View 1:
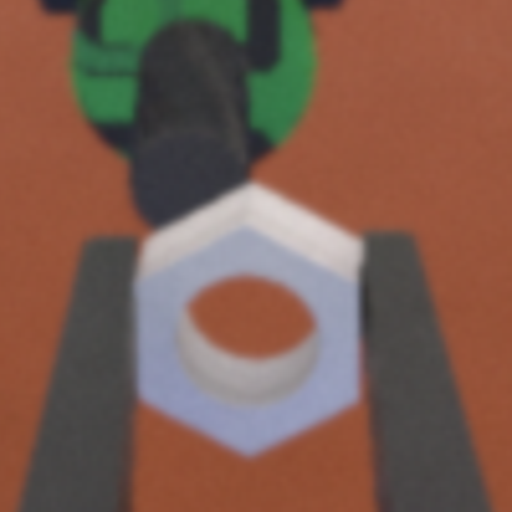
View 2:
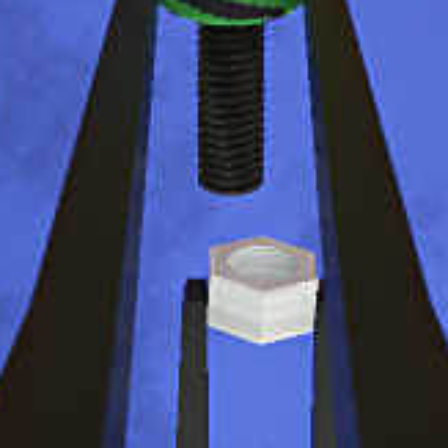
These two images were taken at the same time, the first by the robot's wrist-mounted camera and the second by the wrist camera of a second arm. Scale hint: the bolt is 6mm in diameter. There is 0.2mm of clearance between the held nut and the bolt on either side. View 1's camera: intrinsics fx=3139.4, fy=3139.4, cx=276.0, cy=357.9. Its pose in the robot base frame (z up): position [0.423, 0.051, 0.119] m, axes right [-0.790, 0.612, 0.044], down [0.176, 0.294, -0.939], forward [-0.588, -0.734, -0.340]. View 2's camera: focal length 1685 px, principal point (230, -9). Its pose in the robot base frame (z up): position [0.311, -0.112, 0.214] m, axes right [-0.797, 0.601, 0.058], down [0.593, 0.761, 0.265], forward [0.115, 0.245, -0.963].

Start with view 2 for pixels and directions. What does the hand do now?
Tilt the held nut's rear end 3.8° right, pivoting on its leading end. Shift the held nut 2.9 mm left and 1.9 mm closer to the camera. Then guide it straight on.

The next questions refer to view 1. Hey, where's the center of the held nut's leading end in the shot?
(254, 295)

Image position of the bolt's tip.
(189, 186)

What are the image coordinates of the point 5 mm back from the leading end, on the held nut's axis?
(247, 341)

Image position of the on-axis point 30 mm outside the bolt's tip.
(181, 469)

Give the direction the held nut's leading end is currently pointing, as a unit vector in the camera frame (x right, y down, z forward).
[0.05, -0.41, 0.91]

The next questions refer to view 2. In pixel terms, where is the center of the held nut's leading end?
(263, 262)

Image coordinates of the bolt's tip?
(230, 182)

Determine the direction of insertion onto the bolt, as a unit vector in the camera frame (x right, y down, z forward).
[0.00, -0.94, -0.34]

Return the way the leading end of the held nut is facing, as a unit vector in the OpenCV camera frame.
[0.07, -0.94, -0.34]

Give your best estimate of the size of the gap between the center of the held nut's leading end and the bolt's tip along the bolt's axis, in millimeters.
9.0

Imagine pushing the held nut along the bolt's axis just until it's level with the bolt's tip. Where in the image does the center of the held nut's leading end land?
(264, 173)

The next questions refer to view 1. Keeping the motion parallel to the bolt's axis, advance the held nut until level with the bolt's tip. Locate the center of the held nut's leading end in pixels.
(253, 221)
